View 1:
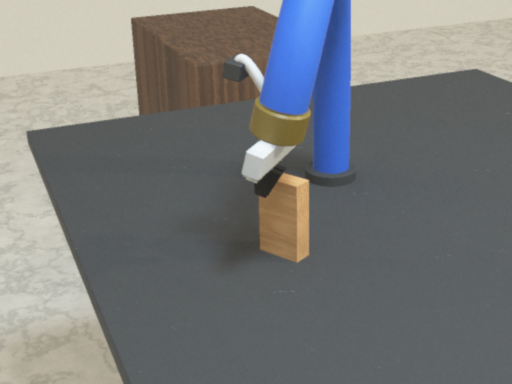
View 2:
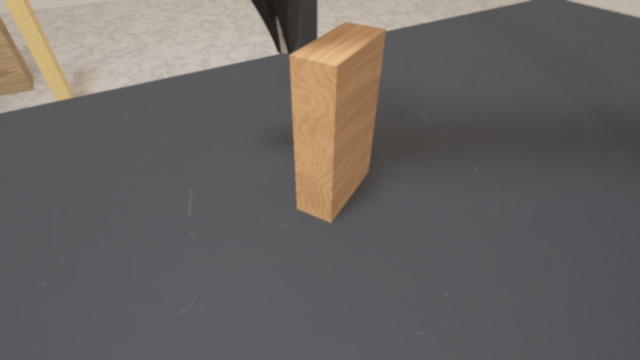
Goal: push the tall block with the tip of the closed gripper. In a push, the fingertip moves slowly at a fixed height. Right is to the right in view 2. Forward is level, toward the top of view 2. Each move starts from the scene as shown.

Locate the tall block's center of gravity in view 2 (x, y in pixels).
(337, 126)

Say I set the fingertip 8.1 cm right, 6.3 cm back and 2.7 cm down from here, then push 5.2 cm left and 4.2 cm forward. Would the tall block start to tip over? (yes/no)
yes

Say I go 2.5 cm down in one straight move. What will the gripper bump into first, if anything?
Nothing
